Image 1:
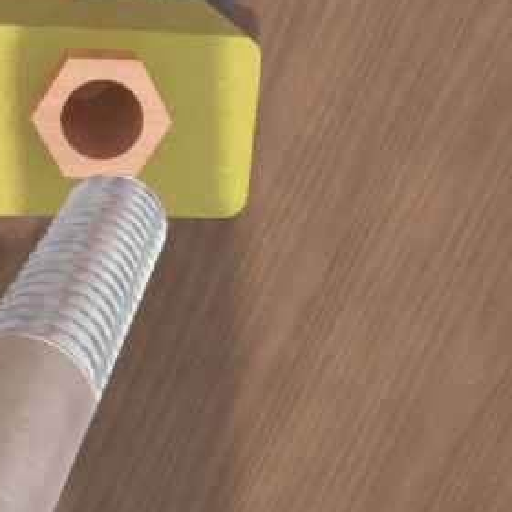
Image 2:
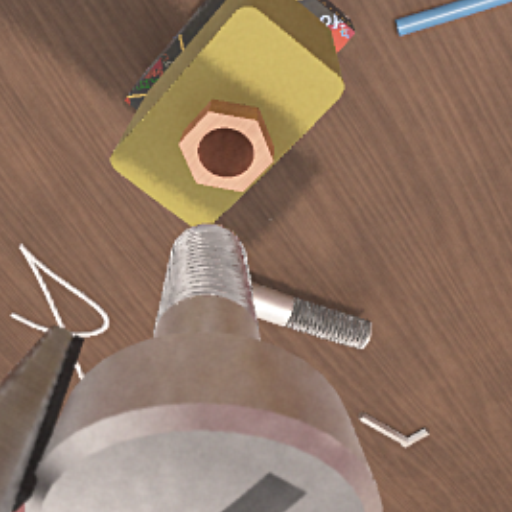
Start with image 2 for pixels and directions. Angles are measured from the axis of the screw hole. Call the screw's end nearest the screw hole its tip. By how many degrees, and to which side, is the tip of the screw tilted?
3° to the left
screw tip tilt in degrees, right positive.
-3
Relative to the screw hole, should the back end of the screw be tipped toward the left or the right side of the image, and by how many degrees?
Toward the left side, 3 degrees
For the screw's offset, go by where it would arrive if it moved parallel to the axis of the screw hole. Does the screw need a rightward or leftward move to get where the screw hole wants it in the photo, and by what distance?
Leftward, 1.4 mm
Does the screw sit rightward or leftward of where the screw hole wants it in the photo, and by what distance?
Rightward, 1.4 mm
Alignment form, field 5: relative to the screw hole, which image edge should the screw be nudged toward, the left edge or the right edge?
Left edge
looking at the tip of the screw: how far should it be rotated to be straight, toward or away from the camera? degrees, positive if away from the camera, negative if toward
-21°
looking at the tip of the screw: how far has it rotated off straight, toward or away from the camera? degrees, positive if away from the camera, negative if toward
+21°
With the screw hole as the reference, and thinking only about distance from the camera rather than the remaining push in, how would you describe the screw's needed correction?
Further from the camera
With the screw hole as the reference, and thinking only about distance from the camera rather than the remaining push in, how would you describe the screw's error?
Closer to the camera than the target
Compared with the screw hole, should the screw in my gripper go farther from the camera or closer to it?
It should go farther from the camera.
